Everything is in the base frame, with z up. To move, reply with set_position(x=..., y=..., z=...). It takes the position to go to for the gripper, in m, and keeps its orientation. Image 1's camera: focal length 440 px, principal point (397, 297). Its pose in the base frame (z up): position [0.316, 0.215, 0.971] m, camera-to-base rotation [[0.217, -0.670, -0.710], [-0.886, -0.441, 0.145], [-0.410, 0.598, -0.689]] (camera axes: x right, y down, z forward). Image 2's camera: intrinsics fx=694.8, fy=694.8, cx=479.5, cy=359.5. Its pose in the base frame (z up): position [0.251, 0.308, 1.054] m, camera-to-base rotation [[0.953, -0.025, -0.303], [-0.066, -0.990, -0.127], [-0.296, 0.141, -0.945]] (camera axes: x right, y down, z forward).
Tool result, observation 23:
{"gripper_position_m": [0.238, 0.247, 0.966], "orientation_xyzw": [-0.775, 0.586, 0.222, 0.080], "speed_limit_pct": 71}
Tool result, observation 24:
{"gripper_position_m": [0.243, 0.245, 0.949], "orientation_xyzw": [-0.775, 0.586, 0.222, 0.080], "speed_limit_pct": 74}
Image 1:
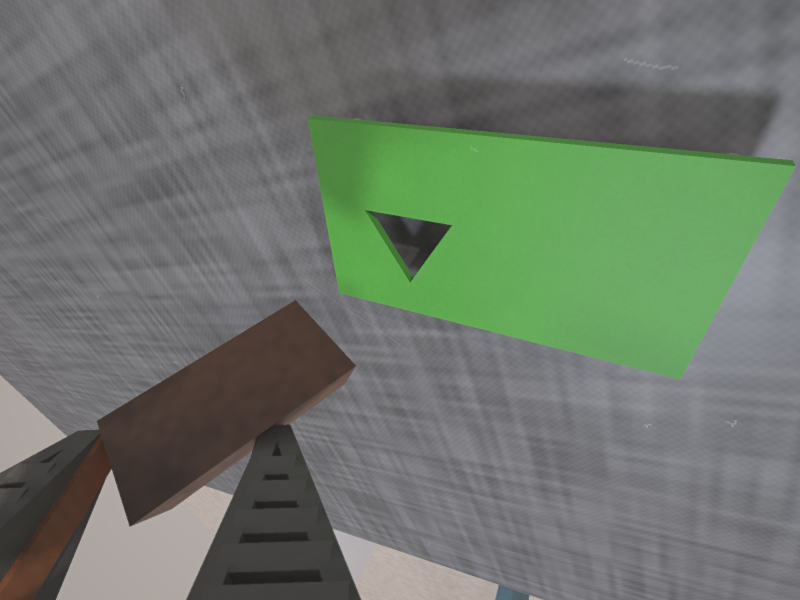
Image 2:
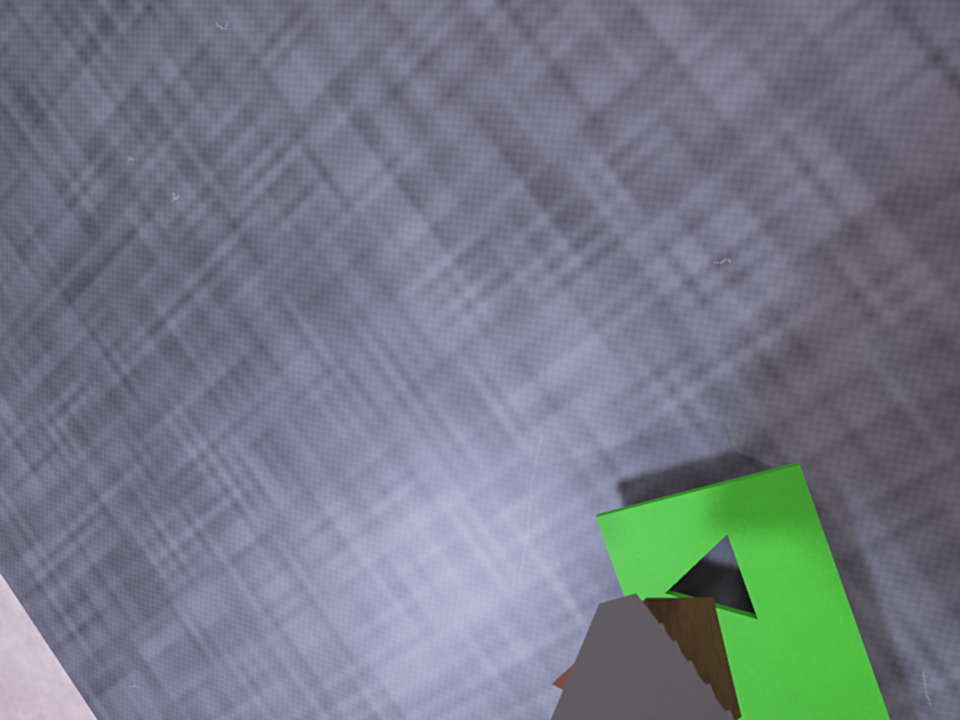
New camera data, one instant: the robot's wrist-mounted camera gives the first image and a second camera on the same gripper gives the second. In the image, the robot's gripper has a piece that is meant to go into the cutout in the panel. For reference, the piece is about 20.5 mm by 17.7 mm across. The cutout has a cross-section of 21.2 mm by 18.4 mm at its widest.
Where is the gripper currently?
[0.243, 0.245, 0.949]
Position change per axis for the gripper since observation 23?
[0.005, -0.002, -0.017]
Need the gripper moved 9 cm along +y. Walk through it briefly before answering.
Now at [0.243, 0.245, 0.949]
Move by [0.000, 0.090, 0.000]
x: 0.243 + 0.000 = 0.243
y: 0.245 + 0.090 = 0.335
z: 0.949 + 0.000 = 0.949
Final answer: set_position(x=0.243, y=0.335, z=0.949)
